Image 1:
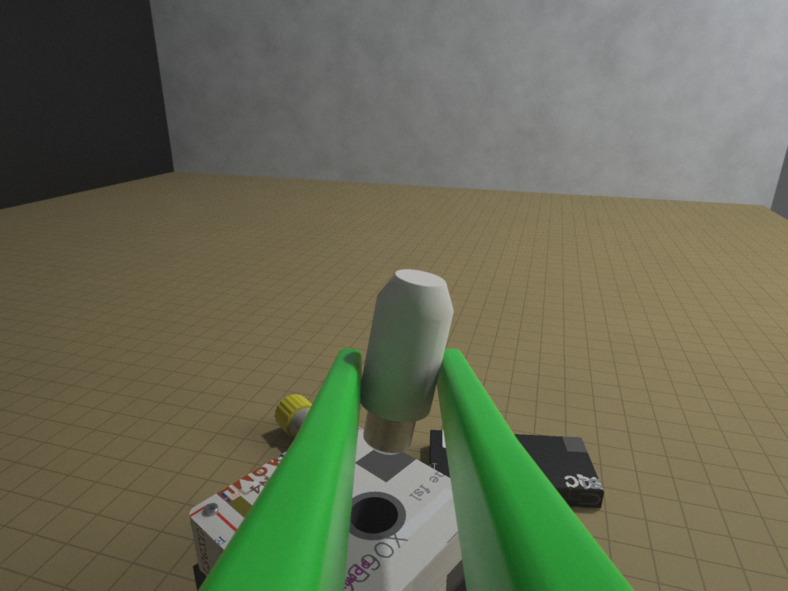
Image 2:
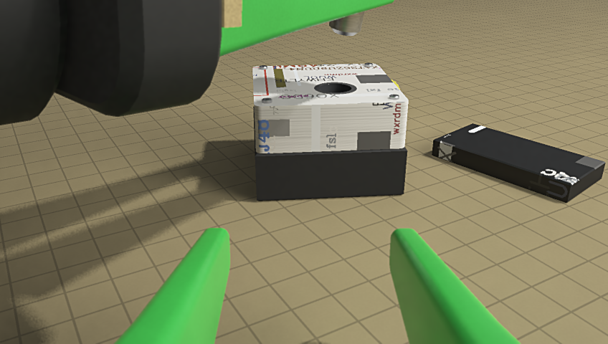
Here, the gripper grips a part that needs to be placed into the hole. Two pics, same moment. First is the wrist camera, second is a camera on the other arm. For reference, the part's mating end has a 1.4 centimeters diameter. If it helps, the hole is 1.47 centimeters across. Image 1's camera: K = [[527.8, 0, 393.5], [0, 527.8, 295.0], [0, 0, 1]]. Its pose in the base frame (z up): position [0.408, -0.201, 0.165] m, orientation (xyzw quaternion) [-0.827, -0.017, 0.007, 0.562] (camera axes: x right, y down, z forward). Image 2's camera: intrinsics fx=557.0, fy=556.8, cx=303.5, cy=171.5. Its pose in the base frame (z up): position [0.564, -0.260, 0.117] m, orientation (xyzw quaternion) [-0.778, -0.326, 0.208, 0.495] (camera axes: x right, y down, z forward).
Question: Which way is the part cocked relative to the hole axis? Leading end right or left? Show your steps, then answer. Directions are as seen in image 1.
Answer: Leading end at (385, 444)
50 mm back along its center line: (420, 279)
If it were straight, that would be at (386, 279)
The difference has a component of 34.6 px right
At about 3.94 px/mm, that's 34.6 / 3.94 = 8.8 mm
Its upper end leans asin(8.8 / 50) = 10° that way, so its leading end points left
So: Left
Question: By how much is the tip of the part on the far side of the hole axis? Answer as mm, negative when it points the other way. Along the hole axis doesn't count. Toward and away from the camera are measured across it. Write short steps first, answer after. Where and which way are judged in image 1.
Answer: Image 1: leading end at (385, 444), hole at (373, 514)
Image 2: leading end at (343, 32), hole at (335, 88)
Let g be the gap along the axis, d the offset away from image 1's camera, and s the offset to the right in image 1
s ≈ 3.6 mm
In image 1 it looks 18.6 mm out along the axis: 0.72 g + 0.7 d - 0.01 s = 18.6
In image 2 it looks 24.0 mm out along the axis: 0.96 g + 0.22 d - 0.18 s = 24.0
Solving: g = 25.6 mm, d = 0.3 mm
So: 0.3
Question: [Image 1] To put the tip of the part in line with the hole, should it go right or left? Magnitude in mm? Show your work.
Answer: Leading end at (385, 444), hole at (373, 514)
Gap along the axis ≈ 25.6 mm
Pushed straight in, it lands at (385, 513)
Its miss has a component of 11.9 px right
Scale that way ≈ 3.3 px/mm
Offset = 11.9 / 3.3 = 3.6 mm
So: 3.6 mm left
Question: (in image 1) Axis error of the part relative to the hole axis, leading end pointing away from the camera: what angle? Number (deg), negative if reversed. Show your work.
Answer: If it were straight, the part would be seen about 53° from end-on
It's seen about 56° from end-on
Its upper end leans 56 - 53 = 3° away from the camera, so its leading end points toward the camera
So: -3
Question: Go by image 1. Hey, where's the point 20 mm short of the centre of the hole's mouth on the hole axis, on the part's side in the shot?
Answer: (373, 460)
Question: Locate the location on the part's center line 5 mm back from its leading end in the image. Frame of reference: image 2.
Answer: (346, 20)
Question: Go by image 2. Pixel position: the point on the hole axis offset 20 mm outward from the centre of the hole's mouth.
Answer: (336, 44)
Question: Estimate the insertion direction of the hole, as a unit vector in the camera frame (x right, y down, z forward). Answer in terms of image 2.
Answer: [0.00, 0.91, 0.42]
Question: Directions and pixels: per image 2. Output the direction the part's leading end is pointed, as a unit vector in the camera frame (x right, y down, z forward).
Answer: [-0.16, 0.86, 0.49]
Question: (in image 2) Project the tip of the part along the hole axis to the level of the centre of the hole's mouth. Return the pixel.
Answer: (342, 89)
